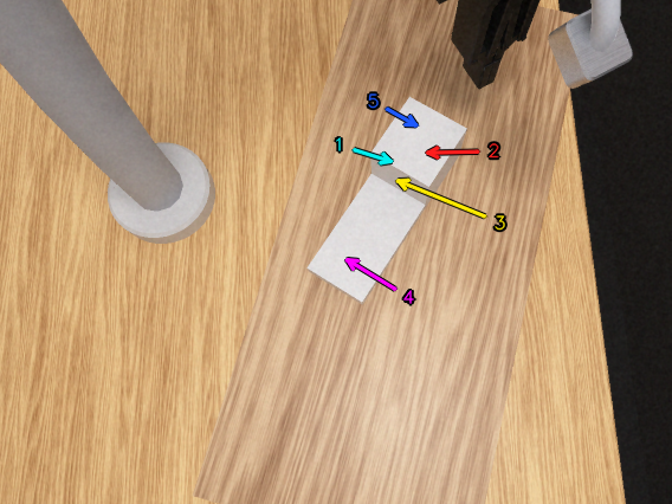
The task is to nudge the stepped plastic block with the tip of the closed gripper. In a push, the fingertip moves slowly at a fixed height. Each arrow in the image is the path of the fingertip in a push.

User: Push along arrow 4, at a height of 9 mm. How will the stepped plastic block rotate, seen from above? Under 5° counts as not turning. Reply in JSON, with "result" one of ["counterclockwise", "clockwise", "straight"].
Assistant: {"result": "clockwise"}
